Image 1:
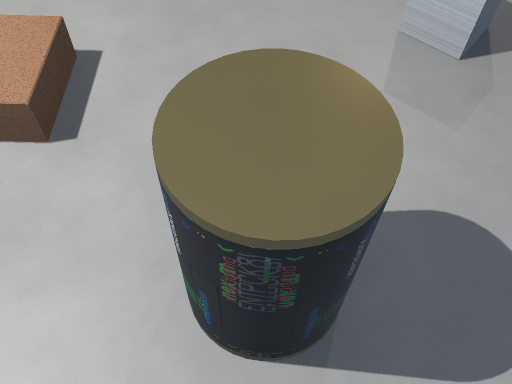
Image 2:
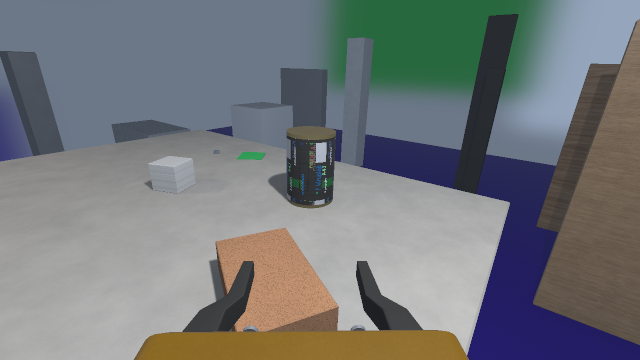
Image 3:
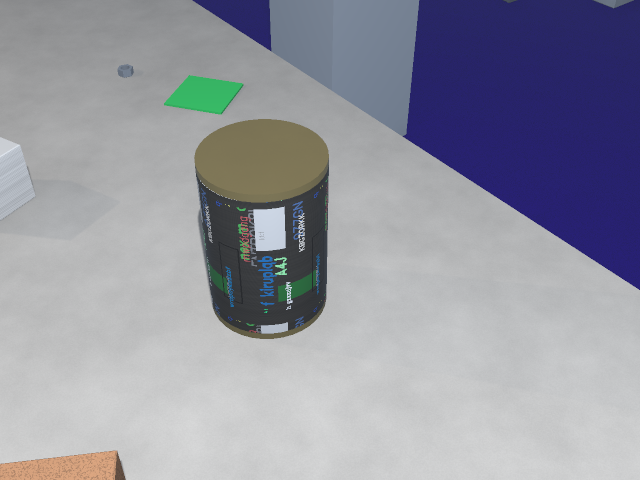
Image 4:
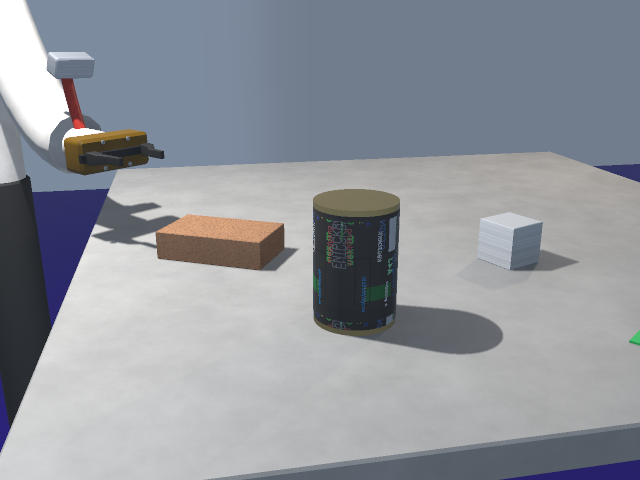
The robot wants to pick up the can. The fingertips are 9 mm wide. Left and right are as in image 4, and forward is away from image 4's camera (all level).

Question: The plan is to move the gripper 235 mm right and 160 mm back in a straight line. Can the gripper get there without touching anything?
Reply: No
